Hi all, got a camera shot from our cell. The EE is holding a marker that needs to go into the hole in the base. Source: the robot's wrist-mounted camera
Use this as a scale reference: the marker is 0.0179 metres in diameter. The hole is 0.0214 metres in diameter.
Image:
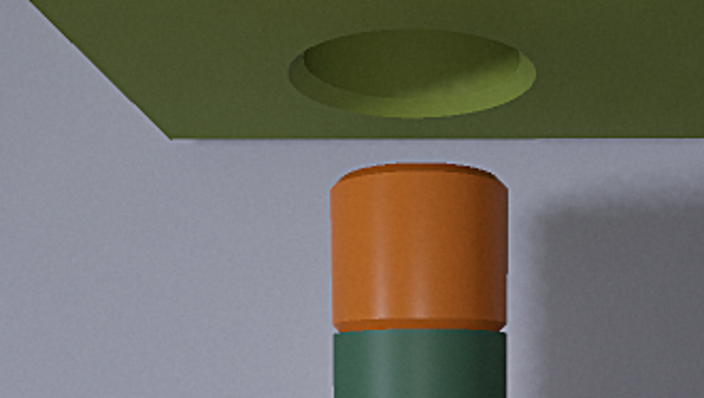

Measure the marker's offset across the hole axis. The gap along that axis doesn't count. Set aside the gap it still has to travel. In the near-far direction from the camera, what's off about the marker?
It's too near the camera.
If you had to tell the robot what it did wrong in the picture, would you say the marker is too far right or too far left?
I'd say it's too far right.
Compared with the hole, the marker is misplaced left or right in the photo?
Right
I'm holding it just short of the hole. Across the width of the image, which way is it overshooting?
To the right.
